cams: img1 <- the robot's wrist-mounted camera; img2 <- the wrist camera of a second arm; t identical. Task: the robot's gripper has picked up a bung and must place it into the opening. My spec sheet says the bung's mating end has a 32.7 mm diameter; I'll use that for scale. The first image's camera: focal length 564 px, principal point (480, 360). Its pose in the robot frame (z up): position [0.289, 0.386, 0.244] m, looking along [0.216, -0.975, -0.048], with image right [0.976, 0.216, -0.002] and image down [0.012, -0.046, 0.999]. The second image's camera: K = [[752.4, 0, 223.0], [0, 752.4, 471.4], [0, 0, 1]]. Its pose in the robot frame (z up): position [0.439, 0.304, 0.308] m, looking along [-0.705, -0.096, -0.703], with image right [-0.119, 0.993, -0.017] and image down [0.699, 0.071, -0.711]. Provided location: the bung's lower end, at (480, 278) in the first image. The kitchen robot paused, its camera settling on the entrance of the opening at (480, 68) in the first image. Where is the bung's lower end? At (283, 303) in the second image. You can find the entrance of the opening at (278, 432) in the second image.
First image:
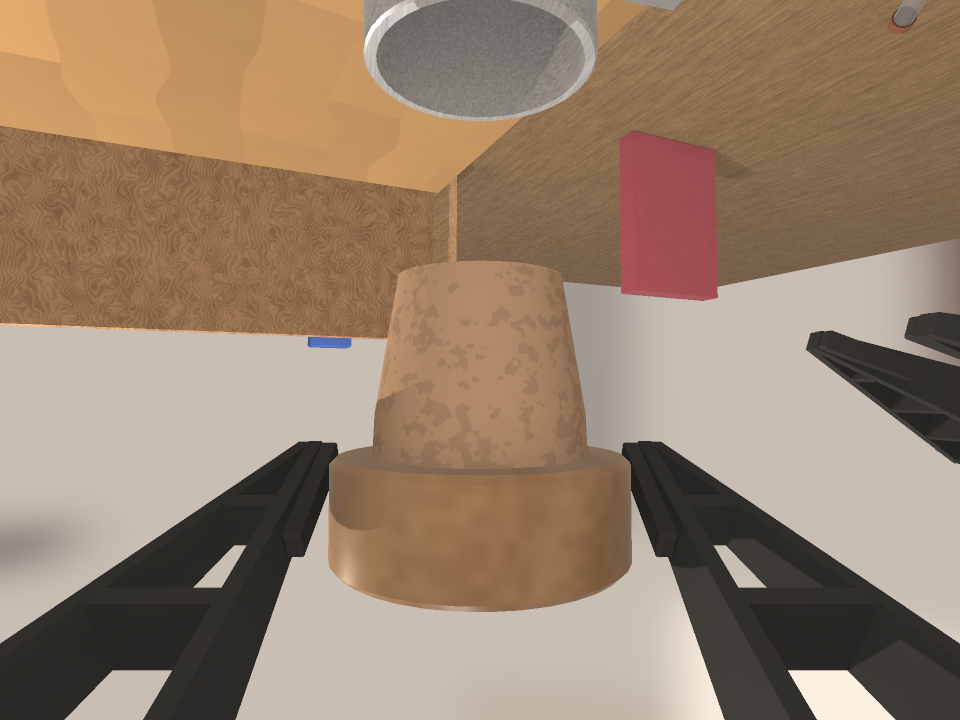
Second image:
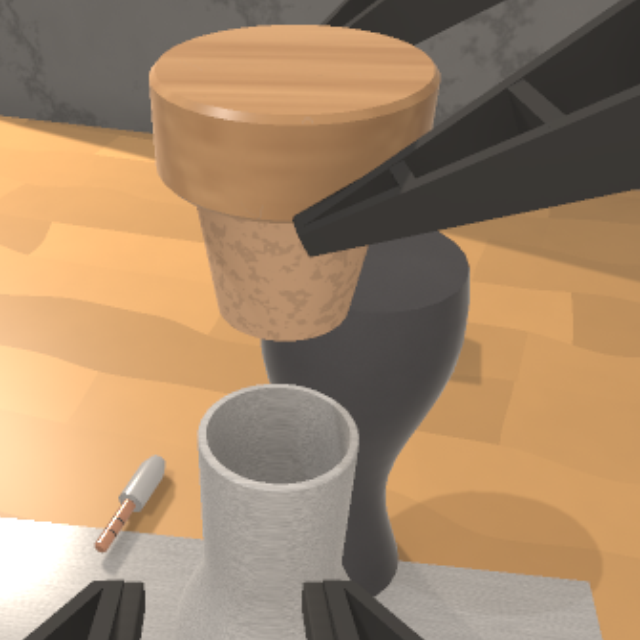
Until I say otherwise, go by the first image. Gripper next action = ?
It's lined up and straight, so slide it straight in.
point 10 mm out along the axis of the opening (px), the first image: (480, 128)
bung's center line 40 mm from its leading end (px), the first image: (480, 532)
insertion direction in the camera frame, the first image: [0.00, -1.00, 0.05]
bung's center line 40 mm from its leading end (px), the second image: (292, 88)
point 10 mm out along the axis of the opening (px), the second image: (279, 398)
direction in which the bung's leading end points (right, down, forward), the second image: [0.02, 0.71, 0.70]
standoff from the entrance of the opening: 34.4 mm
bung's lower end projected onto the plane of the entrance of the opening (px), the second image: (277, 432)
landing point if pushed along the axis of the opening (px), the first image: (480, 68)

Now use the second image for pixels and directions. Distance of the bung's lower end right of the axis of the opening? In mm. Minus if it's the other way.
-0.2
